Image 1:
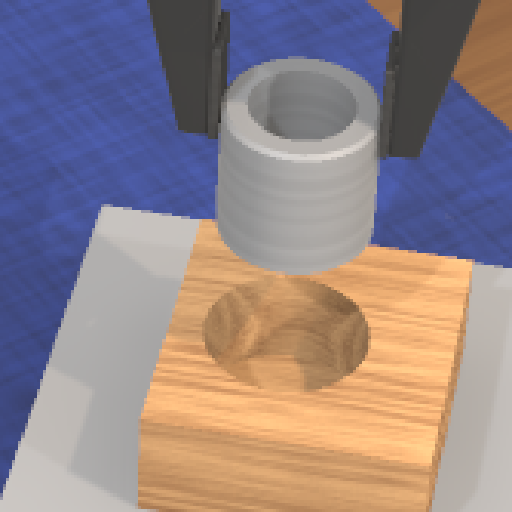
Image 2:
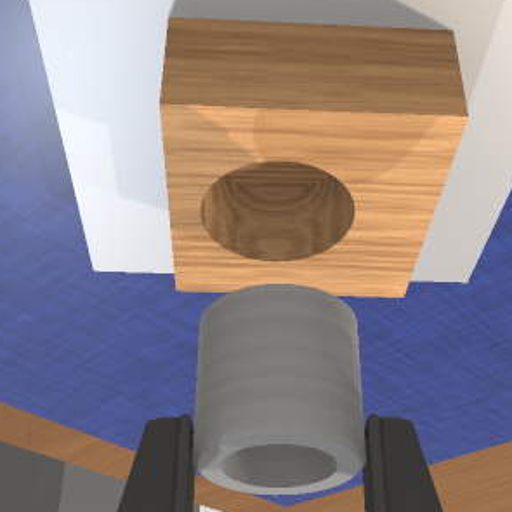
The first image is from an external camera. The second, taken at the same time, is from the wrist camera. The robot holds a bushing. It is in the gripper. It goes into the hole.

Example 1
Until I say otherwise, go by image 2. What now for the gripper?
It's lined up and straight, so push it straight in.
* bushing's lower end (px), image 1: (294, 220)
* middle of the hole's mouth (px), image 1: (286, 333)
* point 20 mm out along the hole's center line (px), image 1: (292, 247)
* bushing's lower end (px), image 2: (278, 328)
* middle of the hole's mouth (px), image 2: (277, 215)
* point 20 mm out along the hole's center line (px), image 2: (278, 304)
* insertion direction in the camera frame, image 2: [0.00, -0.86, 0.51]
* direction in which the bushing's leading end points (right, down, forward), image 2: [0.00, -0.86, 0.51]
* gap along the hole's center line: 25.4 mm
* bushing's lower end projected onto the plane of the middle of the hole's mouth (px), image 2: (277, 213)
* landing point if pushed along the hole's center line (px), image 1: (287, 330)
